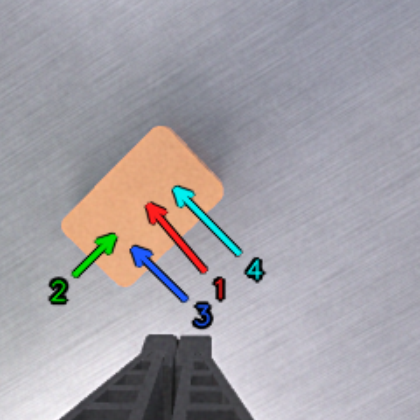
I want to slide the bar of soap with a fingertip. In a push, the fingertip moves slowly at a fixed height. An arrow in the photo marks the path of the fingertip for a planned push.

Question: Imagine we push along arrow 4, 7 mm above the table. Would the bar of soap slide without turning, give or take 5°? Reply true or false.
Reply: false
